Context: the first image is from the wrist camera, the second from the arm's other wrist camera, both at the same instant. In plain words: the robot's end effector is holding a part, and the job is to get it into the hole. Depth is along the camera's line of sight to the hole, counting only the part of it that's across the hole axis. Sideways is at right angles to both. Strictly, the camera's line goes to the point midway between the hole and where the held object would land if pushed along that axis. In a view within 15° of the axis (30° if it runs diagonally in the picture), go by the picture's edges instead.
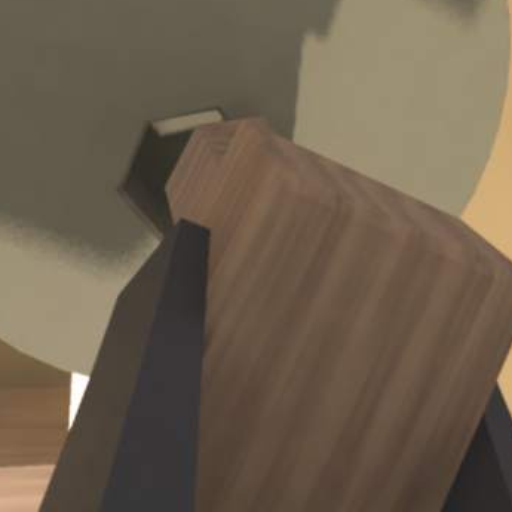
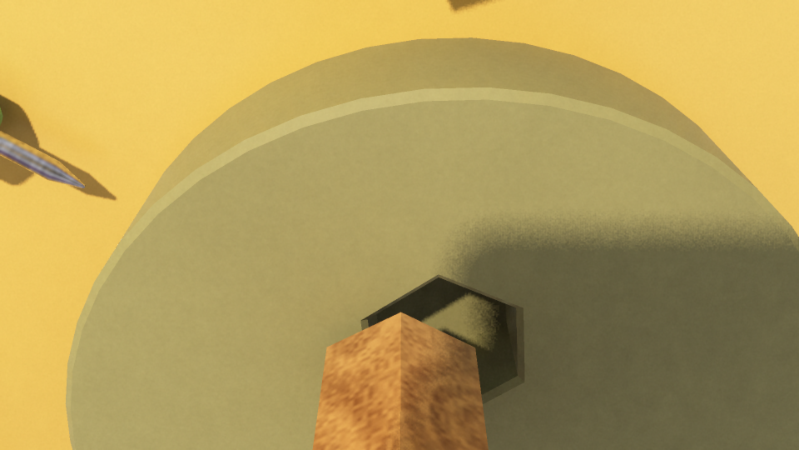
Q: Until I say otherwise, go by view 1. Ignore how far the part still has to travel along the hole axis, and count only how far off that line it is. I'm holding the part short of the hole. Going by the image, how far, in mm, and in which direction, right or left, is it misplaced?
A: 5.9 mm, right

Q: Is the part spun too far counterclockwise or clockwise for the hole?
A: Clockwise

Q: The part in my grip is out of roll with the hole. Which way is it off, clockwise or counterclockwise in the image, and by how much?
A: Clockwise, by 5°.

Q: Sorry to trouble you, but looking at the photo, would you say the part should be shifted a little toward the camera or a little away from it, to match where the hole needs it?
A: toward
